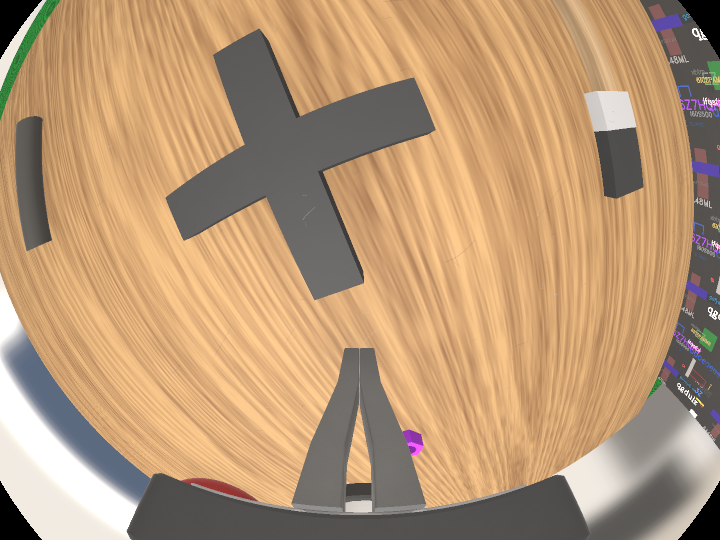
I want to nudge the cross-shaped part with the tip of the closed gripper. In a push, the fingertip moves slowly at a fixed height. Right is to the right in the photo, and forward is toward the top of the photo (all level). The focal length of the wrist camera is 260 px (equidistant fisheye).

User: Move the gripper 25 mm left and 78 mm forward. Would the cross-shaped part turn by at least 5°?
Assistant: No

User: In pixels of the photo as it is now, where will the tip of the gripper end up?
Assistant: [306, 228]
